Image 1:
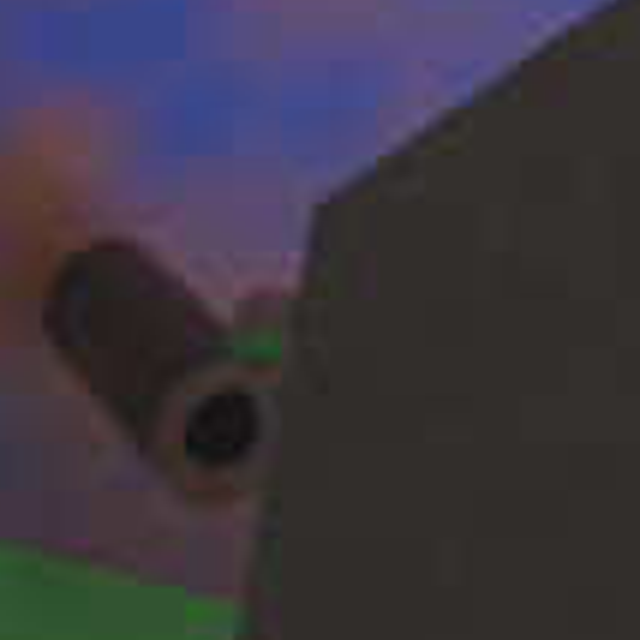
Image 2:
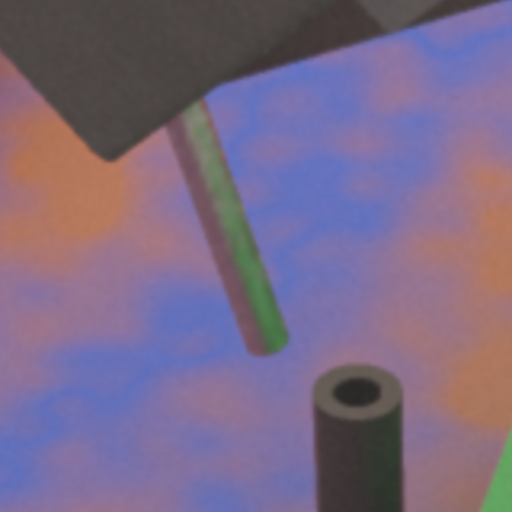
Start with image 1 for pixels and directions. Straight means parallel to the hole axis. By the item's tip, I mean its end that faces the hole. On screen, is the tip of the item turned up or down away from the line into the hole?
down
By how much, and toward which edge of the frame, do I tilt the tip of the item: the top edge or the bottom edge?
14° toward the top edge
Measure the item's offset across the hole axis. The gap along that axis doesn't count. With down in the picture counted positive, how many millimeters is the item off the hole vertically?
-6 mm
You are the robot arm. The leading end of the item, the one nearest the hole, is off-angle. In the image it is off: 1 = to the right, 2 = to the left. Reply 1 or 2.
2
